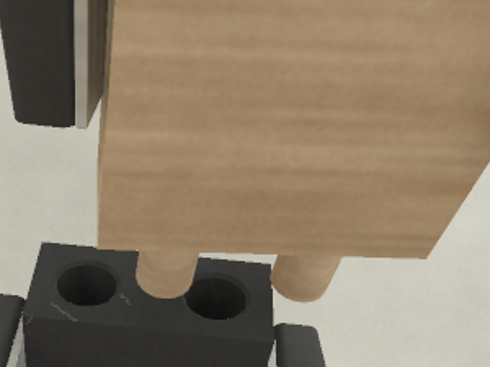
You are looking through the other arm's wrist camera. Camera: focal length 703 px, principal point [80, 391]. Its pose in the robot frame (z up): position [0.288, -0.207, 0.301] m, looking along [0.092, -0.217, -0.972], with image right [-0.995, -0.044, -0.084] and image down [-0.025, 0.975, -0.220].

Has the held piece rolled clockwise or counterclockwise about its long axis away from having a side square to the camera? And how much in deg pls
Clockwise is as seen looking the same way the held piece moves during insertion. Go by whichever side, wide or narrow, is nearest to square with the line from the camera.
Counterclockwise, 19 degrees
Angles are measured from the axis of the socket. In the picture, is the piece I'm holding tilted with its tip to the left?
Yes
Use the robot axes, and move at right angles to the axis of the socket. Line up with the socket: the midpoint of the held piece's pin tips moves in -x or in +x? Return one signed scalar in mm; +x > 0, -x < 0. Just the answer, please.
10.1
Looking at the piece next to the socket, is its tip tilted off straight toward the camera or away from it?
Its tip is tilted off away from the camera.
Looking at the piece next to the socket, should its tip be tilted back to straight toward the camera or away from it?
Its tip should be tilted back toward the camera.
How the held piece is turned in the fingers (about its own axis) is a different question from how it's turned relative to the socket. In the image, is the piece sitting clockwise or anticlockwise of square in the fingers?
anticlockwise
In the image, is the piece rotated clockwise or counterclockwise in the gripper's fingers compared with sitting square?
counterclockwise
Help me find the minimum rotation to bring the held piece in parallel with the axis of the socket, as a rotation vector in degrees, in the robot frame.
[7, 1, 1]
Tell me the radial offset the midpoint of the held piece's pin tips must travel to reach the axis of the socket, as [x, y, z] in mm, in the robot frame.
[10.1, -1.5, 0.0]
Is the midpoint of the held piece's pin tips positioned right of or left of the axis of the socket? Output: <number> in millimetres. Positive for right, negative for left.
10.2
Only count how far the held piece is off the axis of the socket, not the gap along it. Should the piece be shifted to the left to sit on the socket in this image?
Yes
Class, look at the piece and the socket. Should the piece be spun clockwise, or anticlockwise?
clockwise
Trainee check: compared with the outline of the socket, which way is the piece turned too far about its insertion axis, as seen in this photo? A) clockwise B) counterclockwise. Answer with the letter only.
B
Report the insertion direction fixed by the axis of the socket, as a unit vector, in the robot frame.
[0.06, 0.44, -0.89]
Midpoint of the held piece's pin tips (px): [230, 281]
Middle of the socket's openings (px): [150, 288]
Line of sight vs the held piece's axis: 43 degrees
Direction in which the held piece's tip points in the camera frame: [-0.03, 0.53, 0.85]
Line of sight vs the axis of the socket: 47 degrees
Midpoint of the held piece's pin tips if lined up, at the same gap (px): [153, 270]
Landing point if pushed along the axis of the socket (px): [226, 300]
